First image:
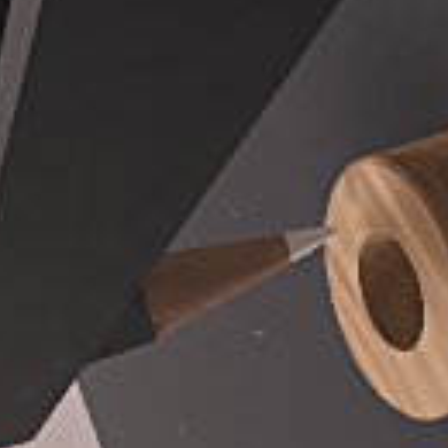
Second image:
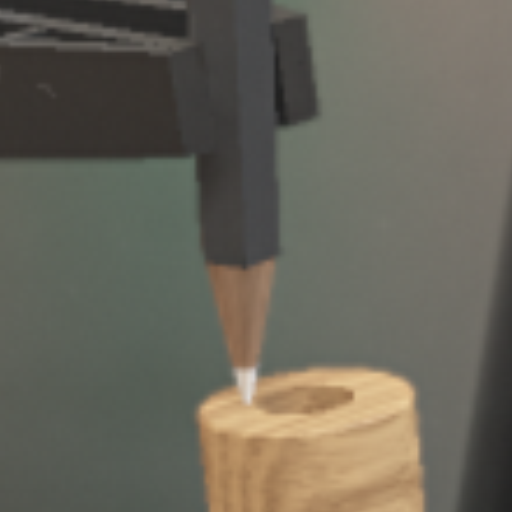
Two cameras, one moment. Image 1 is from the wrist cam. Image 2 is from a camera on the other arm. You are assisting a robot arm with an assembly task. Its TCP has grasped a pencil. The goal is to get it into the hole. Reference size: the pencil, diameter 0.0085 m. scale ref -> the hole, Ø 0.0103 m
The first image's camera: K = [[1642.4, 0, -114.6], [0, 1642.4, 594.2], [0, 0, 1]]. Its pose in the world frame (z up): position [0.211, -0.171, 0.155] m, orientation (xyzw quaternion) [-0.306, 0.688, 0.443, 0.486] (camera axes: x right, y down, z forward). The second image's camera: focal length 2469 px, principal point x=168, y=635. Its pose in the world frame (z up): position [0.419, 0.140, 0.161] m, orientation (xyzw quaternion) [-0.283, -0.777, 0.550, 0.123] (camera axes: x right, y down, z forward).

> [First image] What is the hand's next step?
Tilt the pencil's tail end 14.5° nearer to the camera, pivoting on its leading end. Shift the pencil 6.3 mm toward the bottom of the picture and 3.1 mm nearer to the camera. Then guide it straight in.
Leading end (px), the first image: x=335, y=230
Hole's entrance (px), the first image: x=390, y=292
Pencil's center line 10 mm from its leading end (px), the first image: x=220, y=271
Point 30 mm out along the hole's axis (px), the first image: x=55, y=399
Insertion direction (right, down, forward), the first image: [0.94, -0.31, 0.13]
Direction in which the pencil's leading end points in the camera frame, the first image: [0.94, -0.32, -0.12]
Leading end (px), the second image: x=246, y=400
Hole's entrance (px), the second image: x=304, y=399
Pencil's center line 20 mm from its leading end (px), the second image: x=238, y=222
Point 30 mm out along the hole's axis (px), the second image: x=274, y=108
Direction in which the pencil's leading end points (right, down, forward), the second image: [0.06, 0.81, 0.58]
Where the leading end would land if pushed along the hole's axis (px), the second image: x=248, y=416
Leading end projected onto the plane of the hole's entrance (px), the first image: x=353, y=224
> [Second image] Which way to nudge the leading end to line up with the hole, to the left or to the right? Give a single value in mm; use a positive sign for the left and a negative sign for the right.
-5.9
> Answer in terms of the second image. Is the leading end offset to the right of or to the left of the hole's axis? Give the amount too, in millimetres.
5.9 mm left
